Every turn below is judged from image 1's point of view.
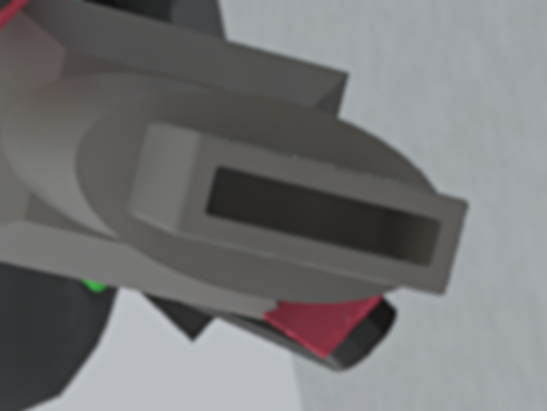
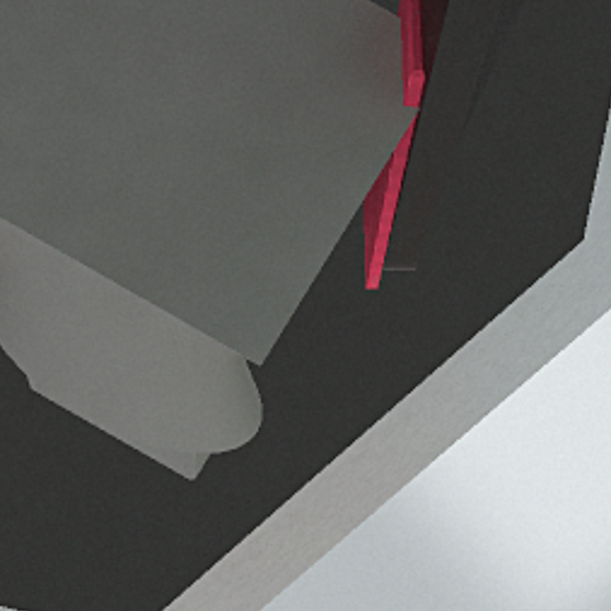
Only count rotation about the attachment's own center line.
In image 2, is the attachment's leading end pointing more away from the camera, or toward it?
Away

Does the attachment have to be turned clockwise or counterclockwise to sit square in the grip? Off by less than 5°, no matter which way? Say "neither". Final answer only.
Clockwise

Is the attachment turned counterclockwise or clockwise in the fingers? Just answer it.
Counterclockwise
